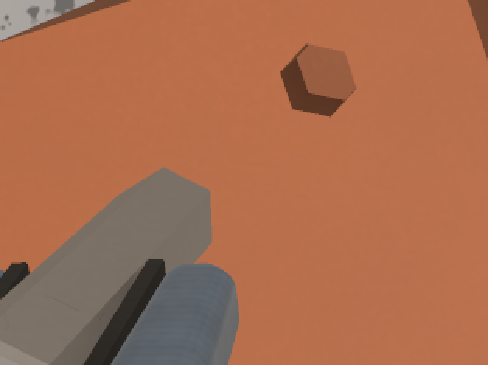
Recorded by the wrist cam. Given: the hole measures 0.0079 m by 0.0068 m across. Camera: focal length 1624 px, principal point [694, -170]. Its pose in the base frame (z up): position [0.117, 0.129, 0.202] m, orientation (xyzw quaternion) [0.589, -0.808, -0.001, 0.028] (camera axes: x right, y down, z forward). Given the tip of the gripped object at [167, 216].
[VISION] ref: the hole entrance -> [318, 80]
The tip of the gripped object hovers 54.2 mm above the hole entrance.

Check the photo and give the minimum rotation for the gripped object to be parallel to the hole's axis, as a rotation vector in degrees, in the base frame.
[0, 1, 0]
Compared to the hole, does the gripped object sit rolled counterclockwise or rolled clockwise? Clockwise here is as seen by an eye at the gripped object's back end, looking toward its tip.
clockwise
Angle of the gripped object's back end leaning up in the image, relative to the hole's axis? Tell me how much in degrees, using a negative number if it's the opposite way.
-1
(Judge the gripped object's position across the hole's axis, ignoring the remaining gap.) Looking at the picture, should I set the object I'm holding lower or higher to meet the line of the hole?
lower
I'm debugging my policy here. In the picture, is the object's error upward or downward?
Upward
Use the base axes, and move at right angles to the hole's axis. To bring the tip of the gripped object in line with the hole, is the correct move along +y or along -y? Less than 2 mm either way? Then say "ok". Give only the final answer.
ok
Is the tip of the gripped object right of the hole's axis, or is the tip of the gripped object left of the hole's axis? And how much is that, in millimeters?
left, 0.1 mm
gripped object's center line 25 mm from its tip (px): [39, 349]
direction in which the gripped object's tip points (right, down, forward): [-0.05, -0.04, 1.00]
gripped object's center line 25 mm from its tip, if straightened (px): [35, 344]
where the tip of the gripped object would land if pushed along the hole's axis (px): [316, 71]
